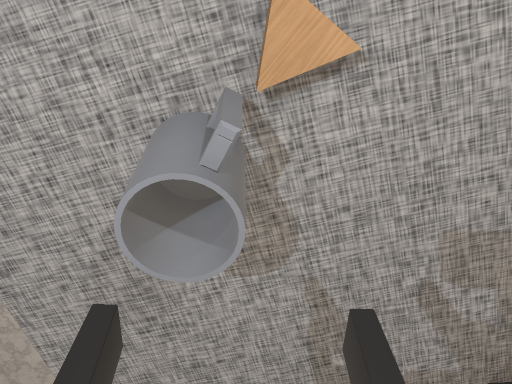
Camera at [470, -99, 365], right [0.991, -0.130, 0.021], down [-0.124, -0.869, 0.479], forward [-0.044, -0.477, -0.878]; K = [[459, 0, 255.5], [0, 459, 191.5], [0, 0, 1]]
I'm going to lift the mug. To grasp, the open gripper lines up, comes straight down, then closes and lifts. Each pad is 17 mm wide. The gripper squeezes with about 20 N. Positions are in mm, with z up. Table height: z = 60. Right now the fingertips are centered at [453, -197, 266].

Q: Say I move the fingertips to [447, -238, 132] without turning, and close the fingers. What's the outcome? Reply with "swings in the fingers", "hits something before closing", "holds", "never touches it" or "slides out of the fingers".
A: holds
